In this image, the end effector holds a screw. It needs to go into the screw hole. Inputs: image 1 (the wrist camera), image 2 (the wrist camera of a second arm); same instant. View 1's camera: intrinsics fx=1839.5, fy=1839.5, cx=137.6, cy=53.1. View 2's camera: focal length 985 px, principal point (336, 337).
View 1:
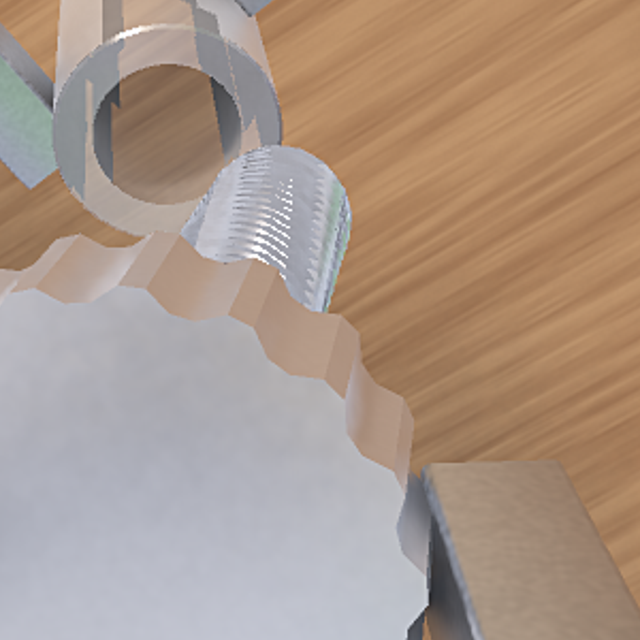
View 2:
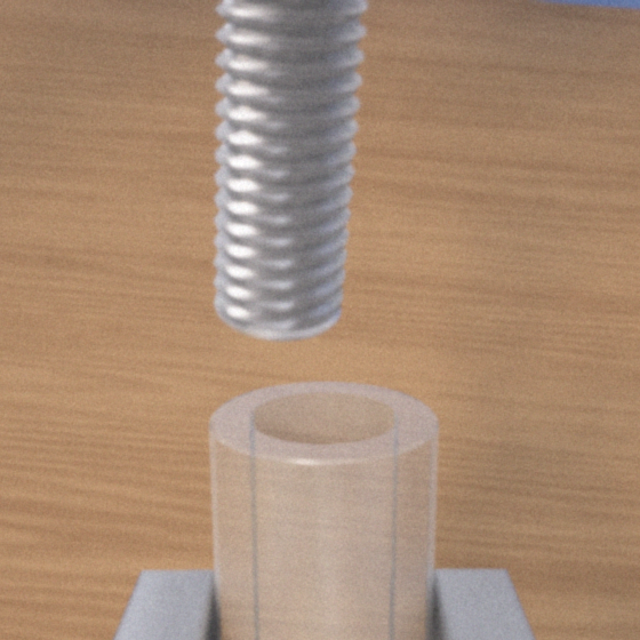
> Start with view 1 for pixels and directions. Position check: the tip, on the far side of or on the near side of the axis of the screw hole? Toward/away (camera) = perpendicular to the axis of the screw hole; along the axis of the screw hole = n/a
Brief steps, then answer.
View 1: tip at (279, 213), screw hole at (167, 135)
View 2: tip at (278, 312), screw hole at (323, 416)
Let g be the gap along the axis, d the offset away from view 1's camera, and s the offset to the right in view 1
s ≈ 10.7 mm
In view 1 it looks 9.7 mm out along the axis: 0.36 g + 0.93 d - 0.07 s = 9.7
In view 2 it looks 12.9 mm out along the axis: 0.94 g + 0.3 d + 0.17 s = 12.9
Solving: g = 9.4 mm, d = 7.6 mm
=> far side
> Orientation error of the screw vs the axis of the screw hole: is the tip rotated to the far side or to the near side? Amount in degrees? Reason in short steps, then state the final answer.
Tip at (279, 213)
50 mm back along its center line: (210, 363)
If it were straight, that would be at (335, 452)
The difference has a component of 97.3 px to the near side
At about 10.73 px/mm, that's 97.3 / 10.73 = 9.1 mm
Its tail end leans asin(9.1 / 50) = 10° that way, so its tip points to the far side
=> far side, 10 deg
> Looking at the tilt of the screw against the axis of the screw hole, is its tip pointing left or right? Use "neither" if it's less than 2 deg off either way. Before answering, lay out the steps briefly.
Tip at (279, 213)
50 mm back along its center line: (210, 363)
If it were straight, that would be at (335, 452)
The difference has a component of 108.7 px left
At about 12.11 px/mm, that's 108.7 / 12.11 = 9.0 mm
Its tail end leans asin(9.0 / 50) = 10° that way, so its tip points right
=> right
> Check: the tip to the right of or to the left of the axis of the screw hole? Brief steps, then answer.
Tip at (279, 213), screw hole at (167, 135)
Gap along the axis ≈ 9.3 mm
Pushed straight in, it lands at (271, 181)
Its miss has a component of 95.1 px right
Scale that way ≈ 8.86 px/mm
Offset = 95.1 / 8.86 = 10.7 mm
=> right
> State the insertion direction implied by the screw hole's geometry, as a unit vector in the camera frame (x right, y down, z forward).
[-0.02, -0.31, 0.95]
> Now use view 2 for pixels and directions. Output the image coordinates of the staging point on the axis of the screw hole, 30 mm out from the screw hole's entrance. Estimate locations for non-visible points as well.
(323, 150)
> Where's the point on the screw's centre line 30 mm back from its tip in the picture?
(289, 68)
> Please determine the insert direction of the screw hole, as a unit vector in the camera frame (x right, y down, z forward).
[0.00, 0.96, 0.27]
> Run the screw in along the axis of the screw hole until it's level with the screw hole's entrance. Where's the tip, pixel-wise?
(279, 383)
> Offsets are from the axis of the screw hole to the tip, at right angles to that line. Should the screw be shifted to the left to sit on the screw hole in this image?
No
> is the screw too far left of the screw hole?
yes
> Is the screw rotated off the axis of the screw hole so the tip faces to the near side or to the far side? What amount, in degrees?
far side, 14 deg
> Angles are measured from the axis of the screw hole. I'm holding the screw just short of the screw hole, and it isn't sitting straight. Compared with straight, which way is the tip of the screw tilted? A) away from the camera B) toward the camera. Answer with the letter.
A
